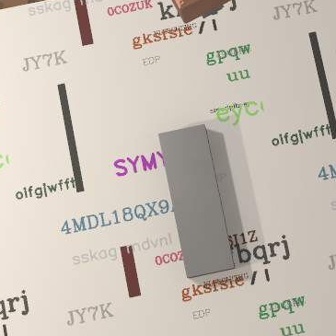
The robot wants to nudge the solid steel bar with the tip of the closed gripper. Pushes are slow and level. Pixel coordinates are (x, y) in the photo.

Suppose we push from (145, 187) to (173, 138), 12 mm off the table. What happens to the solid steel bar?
It slides, and turns clockwise by about 15° (seen from above).
